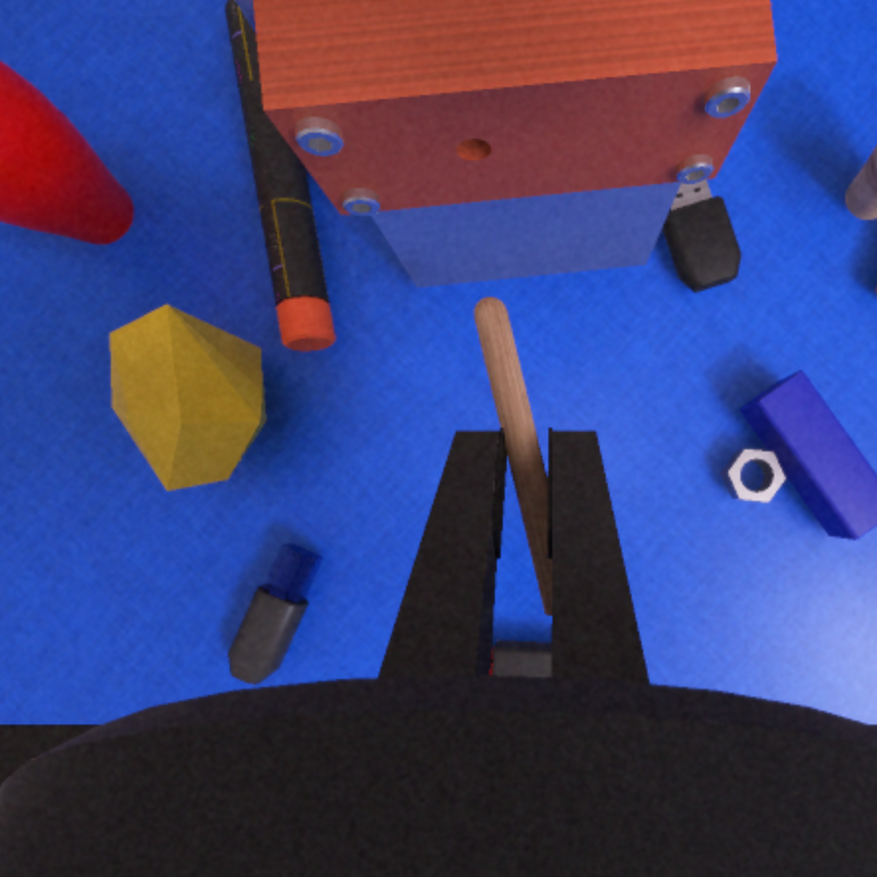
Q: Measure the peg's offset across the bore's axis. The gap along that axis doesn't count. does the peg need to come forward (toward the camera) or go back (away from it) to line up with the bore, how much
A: back, 3.5 mm

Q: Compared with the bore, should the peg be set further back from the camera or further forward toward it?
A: Further back

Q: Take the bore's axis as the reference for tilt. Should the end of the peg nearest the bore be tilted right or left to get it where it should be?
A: right

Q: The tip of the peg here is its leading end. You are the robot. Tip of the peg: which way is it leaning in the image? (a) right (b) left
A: b

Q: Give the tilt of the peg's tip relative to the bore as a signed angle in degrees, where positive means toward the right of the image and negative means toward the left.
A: -7°
